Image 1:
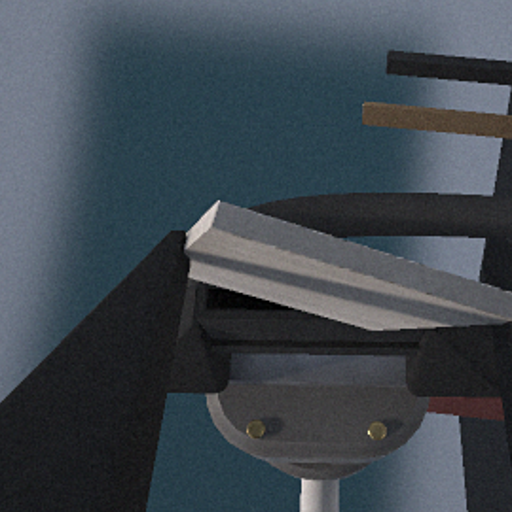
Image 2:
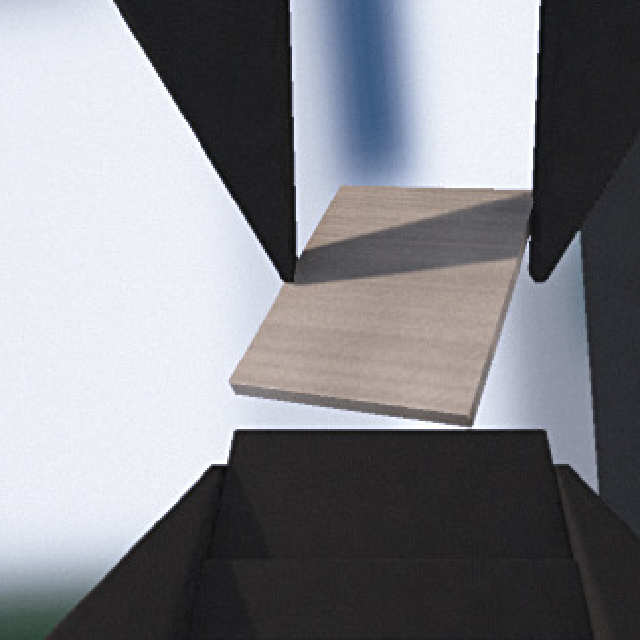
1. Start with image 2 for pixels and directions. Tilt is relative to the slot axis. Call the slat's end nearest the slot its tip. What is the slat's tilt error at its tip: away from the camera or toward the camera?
The tip is off by 10° away from the camera.
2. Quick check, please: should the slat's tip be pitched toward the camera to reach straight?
Yes
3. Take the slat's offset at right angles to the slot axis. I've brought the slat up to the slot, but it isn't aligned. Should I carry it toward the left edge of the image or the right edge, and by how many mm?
The right edge, 8 mm
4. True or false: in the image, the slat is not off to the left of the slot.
False
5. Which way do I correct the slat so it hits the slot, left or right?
right
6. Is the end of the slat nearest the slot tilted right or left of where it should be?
left
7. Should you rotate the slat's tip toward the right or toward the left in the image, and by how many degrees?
Toward the right, 18°
